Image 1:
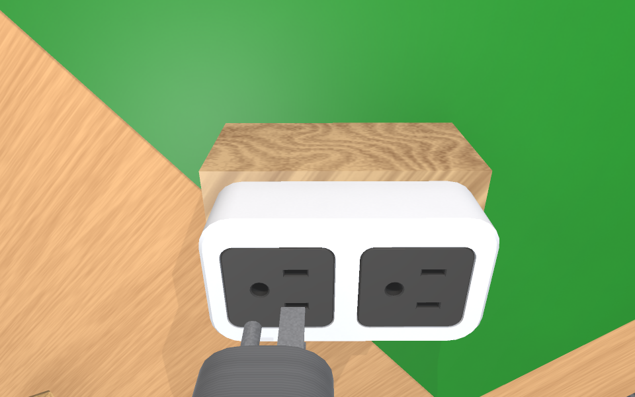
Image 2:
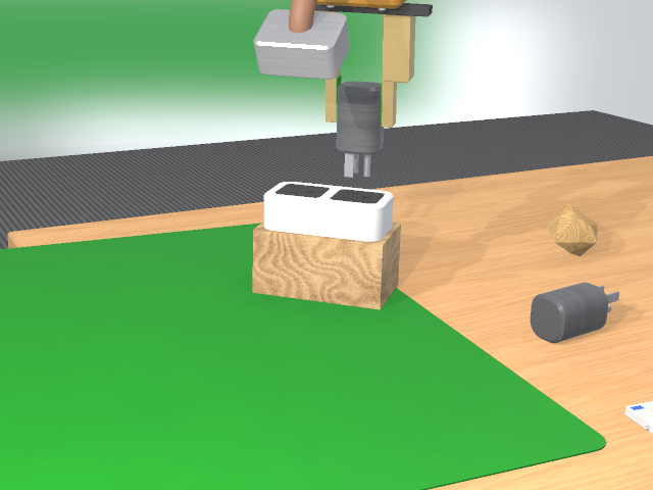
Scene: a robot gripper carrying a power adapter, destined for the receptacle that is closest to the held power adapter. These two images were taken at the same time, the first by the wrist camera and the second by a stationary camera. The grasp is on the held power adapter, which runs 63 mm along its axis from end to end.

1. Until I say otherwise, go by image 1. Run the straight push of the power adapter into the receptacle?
Yes. It's lined up and straight, so slide it straight in.
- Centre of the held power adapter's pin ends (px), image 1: (274, 326)
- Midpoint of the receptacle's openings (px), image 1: (279, 290)
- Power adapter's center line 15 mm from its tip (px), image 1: (269, 371)
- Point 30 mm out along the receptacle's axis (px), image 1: (269, 373)
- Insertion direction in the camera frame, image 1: [-0.01, -0.48, 0.88]
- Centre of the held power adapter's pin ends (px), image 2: (358, 175)
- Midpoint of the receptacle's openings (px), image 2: (357, 196)
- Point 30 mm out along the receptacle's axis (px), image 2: (359, 154)
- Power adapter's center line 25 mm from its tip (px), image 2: (359, 140)
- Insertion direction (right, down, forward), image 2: [-0.02, 0.95, 0.31]
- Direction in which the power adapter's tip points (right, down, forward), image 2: [-0.02, 0.95, 0.31]
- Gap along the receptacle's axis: 14.7 mm
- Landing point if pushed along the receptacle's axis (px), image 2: (357, 196)
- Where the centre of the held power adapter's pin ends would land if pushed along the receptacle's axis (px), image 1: (279, 289)
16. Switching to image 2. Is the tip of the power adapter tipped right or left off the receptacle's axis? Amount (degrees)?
0 deg
